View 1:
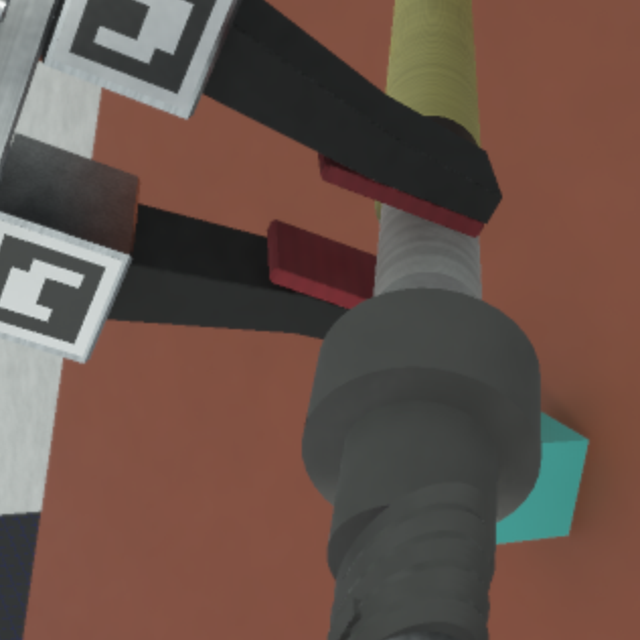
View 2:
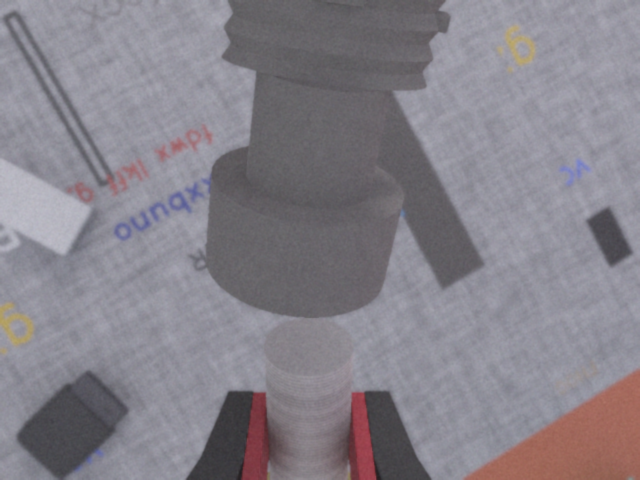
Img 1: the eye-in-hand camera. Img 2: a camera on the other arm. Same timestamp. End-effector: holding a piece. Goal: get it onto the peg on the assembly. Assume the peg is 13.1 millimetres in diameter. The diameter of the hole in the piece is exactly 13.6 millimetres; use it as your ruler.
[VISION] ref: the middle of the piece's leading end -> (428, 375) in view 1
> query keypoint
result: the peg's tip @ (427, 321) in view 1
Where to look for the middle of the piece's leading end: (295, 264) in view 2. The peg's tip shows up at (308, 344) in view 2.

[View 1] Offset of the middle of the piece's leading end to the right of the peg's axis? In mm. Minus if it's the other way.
0.2
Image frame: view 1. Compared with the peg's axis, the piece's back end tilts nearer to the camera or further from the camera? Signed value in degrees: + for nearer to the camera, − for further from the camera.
-7
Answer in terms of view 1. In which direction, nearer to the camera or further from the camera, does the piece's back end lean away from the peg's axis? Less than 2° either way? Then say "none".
further
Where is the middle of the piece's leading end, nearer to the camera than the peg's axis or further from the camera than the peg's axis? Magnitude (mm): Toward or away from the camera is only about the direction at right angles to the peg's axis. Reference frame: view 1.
nearer, 1.9 mm
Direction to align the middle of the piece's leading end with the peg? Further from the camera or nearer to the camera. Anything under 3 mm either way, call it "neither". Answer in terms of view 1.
neither
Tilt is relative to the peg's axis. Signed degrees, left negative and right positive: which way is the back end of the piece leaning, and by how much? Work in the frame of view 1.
-3°
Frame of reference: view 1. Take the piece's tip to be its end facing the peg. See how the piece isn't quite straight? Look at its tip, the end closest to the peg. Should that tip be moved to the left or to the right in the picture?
Left
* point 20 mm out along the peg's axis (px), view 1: (425, 421)
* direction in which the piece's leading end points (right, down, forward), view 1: [0.09, -0.65, 0.75]
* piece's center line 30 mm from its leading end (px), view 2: (330, 34)
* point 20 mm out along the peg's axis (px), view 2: (308, 224)
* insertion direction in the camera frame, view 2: [0.00, 0.86, 0.51]
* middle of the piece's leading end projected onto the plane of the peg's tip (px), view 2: (296, 347)
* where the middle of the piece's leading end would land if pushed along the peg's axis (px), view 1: (429, 307)
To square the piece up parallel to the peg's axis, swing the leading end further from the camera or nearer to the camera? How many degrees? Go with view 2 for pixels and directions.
further, 1°
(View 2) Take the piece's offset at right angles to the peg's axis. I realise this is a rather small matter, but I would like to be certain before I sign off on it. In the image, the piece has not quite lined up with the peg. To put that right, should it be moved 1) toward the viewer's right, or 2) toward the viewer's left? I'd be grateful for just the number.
1
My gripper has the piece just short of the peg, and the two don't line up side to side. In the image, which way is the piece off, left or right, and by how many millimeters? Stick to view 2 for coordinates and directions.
Left, 1.8 mm
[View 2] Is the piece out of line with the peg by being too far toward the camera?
Yes
